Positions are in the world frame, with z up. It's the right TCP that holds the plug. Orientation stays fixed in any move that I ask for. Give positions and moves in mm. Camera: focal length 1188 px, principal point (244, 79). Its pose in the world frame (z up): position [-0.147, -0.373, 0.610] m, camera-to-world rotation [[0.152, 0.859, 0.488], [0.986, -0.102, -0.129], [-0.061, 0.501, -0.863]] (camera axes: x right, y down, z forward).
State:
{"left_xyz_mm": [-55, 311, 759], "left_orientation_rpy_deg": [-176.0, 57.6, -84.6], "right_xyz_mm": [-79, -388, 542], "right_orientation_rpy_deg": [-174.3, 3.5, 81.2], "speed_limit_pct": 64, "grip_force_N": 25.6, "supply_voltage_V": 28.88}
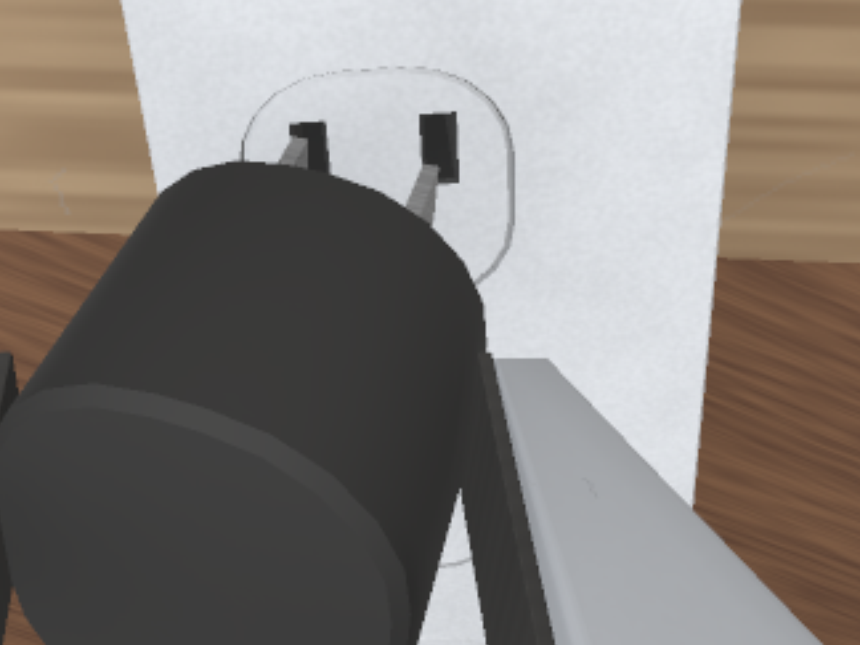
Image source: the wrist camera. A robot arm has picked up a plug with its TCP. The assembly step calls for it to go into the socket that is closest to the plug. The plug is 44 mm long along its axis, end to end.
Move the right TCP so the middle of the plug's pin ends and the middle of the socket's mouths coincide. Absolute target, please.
[-78, -386, 538]

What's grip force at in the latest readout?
25.6 N
